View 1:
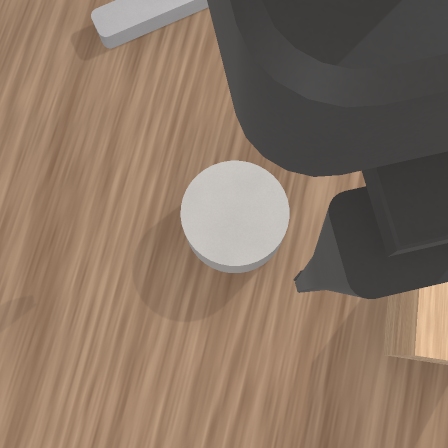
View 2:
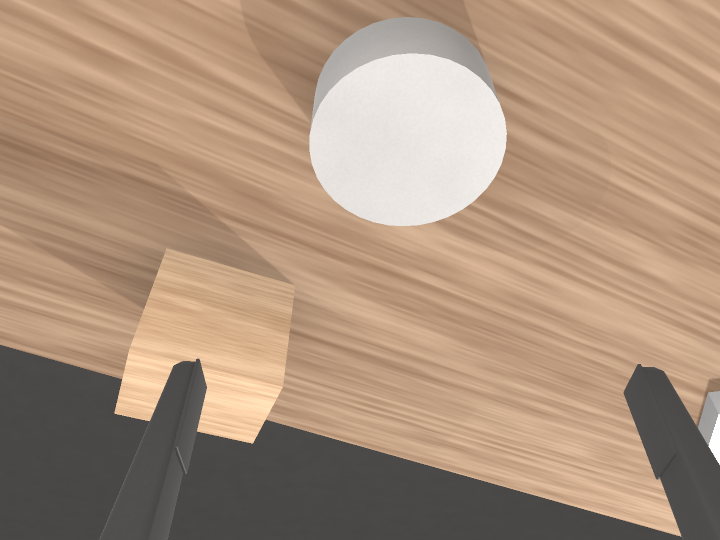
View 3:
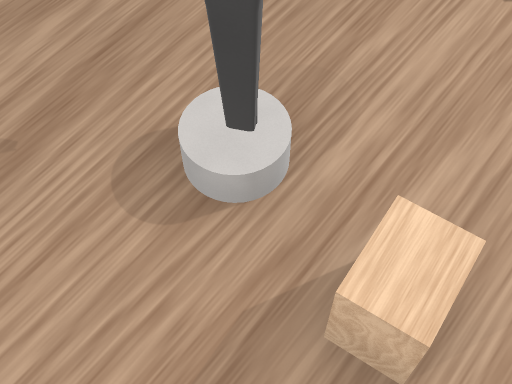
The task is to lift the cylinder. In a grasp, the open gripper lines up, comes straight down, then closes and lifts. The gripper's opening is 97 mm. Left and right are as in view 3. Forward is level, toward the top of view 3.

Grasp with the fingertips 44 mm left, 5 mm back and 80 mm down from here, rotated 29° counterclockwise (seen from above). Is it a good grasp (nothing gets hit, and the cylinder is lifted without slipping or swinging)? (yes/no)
no
